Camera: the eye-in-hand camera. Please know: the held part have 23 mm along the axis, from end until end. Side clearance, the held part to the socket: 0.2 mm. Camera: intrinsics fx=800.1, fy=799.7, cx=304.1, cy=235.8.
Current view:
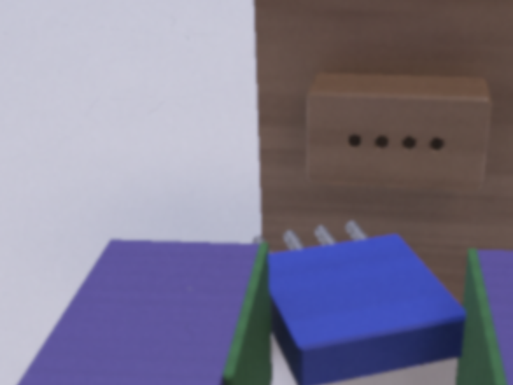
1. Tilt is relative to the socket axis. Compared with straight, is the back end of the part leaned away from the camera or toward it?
Toward the camera
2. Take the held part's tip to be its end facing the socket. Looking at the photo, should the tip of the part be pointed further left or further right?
It should be pointed further right.
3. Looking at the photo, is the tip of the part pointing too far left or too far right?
It's pointing too far left.
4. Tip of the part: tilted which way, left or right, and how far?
24° to the left
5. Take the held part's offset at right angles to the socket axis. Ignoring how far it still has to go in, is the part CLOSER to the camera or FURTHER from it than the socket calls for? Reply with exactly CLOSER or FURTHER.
FURTHER
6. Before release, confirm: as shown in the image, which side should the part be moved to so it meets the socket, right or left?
Right
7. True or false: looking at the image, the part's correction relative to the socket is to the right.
True
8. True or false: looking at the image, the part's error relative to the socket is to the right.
False
